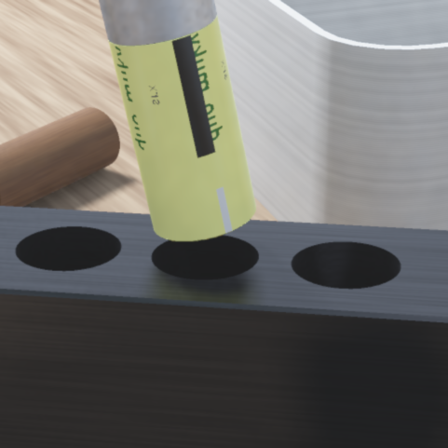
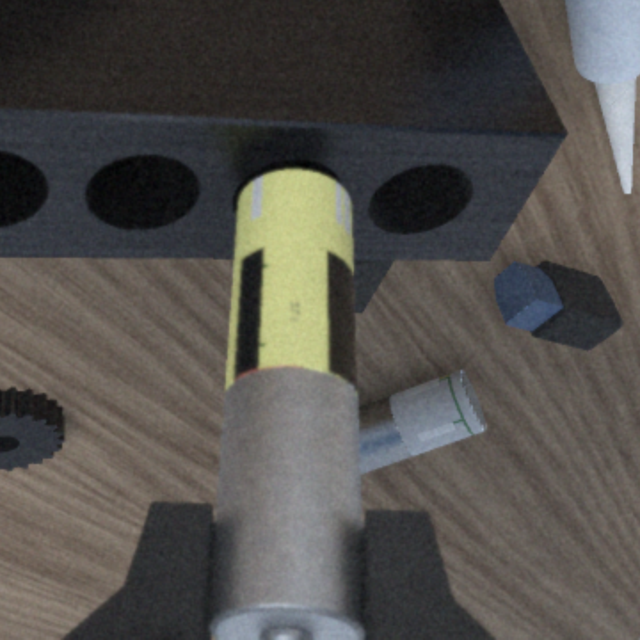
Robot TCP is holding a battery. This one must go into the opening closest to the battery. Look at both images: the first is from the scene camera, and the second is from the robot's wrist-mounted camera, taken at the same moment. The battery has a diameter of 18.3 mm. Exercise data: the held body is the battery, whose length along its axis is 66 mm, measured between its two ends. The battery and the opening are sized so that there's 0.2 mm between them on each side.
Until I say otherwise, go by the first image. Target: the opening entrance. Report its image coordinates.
(205, 256)
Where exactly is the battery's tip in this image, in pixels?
(205, 219)
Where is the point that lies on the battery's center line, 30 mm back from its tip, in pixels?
(168, 55)
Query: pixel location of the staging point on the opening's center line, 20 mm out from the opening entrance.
(203, 147)
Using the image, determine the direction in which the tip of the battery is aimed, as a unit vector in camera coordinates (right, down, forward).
[0.21, 0.86, 0.46]
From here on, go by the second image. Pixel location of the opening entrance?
(287, 197)
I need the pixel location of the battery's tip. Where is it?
(294, 205)
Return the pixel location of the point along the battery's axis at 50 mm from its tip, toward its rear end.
(289, 507)
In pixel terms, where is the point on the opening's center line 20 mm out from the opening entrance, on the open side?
(309, 294)
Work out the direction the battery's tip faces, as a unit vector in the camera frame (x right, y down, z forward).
[0.05, -0.73, 0.68]
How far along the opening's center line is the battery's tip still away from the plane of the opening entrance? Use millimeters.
5.3 mm
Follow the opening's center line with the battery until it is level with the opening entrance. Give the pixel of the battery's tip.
(289, 181)
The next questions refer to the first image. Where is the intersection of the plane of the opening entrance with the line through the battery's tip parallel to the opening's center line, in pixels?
(205, 246)
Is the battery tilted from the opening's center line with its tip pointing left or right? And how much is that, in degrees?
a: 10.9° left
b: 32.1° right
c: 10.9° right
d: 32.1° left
c
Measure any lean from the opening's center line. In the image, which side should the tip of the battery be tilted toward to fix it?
Left
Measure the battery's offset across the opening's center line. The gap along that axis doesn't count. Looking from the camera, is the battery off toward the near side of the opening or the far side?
Far side
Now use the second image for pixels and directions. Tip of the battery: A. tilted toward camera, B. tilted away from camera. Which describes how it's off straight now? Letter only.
B
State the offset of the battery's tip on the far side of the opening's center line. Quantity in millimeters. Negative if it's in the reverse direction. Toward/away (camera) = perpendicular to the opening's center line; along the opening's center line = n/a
-3.9
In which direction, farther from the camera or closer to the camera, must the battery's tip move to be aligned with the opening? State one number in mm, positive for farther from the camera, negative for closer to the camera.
+3.9
